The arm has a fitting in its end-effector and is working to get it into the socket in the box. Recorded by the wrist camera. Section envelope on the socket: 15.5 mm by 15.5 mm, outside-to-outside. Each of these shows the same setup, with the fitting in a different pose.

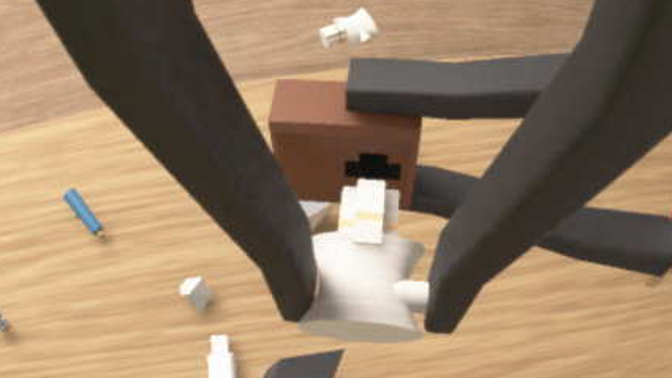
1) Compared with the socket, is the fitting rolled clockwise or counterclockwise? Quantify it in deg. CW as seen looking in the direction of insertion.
0°
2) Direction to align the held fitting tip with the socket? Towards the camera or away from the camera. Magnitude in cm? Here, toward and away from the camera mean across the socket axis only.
0.00 cm
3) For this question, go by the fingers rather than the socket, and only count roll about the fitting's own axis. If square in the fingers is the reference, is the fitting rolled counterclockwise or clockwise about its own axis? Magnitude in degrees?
0°
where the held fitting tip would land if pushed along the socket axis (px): [372, 170]
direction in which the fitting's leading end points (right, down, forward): [0.10, -0.90, 0.43]

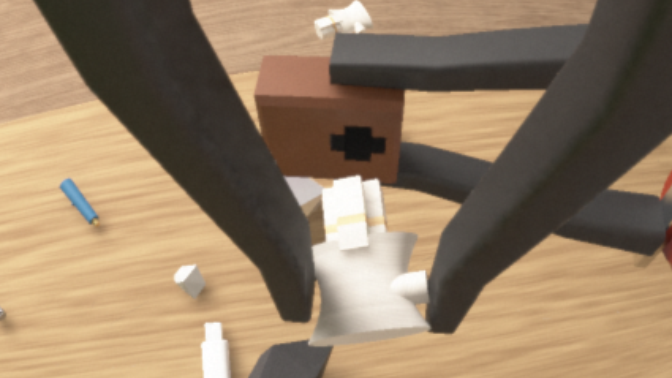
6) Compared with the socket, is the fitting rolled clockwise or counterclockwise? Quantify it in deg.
counterclockwise, 13°
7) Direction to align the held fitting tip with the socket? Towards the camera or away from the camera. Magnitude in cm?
away, 0.21 cm
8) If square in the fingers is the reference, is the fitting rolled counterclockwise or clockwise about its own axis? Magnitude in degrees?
counterclockwise, 12°
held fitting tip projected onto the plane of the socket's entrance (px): [357, 139]
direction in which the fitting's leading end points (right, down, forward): [-0.09, -0.96, 0.28]

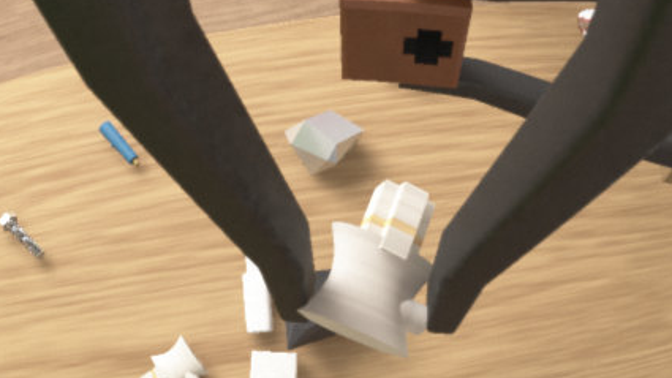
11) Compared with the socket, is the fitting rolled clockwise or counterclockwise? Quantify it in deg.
clockwise, 21°
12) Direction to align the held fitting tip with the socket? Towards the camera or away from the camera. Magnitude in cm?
away, 0.07 cm
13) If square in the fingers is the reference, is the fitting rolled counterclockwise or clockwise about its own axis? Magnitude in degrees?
clockwise, 20°
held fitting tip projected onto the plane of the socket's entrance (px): [411, 45]
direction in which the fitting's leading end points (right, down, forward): [0.36, -0.90, 0.25]

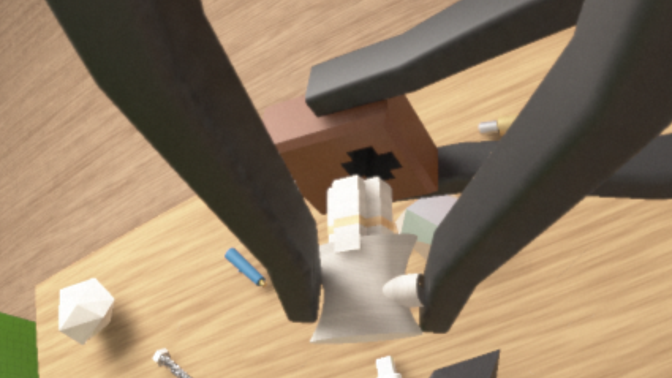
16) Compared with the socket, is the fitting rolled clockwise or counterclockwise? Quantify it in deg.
counterclockwise, 2°
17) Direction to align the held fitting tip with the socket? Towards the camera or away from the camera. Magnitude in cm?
away, 0.45 cm
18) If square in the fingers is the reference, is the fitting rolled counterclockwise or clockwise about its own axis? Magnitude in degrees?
counterclockwise, 28°
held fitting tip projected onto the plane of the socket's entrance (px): [362, 154]
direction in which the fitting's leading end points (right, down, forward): [-0.02, -0.98, 0.22]

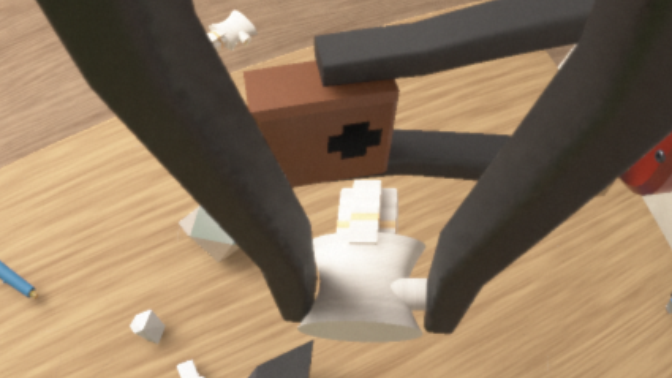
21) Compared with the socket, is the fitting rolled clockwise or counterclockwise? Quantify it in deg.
counterclockwise, 11°
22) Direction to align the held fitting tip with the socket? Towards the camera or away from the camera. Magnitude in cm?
towards, 0.16 cm
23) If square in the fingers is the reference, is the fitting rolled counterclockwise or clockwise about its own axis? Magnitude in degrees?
counterclockwise, 8°
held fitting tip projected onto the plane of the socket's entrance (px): [354, 144]
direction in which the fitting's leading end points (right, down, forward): [0.10, -0.90, 0.43]

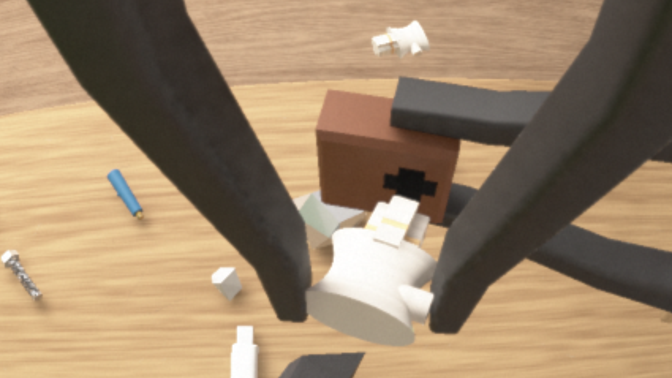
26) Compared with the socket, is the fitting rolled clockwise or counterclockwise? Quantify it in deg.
0°
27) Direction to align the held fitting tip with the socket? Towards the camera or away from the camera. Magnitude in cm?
0.00 cm
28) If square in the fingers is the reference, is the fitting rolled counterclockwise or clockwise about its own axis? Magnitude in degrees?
clockwise, 3°
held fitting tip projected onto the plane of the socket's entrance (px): [408, 185]
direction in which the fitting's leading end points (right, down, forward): [0.37, -0.68, 0.64]

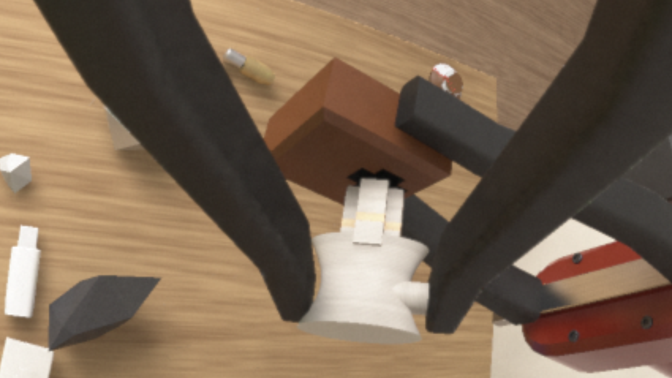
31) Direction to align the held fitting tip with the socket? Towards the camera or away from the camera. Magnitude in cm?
away, 0.01 cm
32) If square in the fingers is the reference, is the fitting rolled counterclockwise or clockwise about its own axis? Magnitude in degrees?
counterclockwise, 4°
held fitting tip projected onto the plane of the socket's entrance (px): [377, 184]
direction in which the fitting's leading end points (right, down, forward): [0.14, -0.91, 0.40]

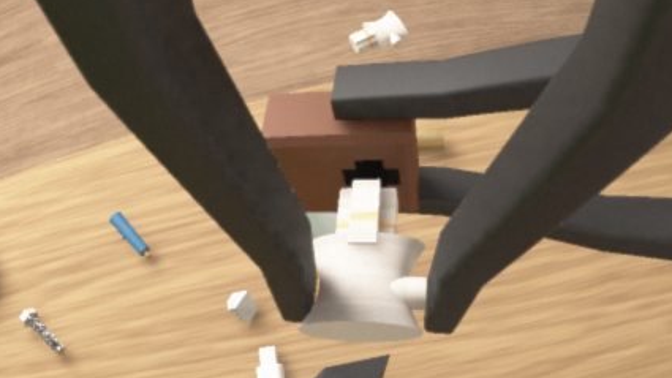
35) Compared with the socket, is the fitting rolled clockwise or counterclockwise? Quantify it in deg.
0°
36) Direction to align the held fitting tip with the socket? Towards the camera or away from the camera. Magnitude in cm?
away, 0.02 cm
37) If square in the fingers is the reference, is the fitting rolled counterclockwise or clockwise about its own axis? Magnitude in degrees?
counterclockwise, 8°
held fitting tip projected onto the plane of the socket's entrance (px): [371, 176]
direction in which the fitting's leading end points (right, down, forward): [0.09, -0.90, 0.42]
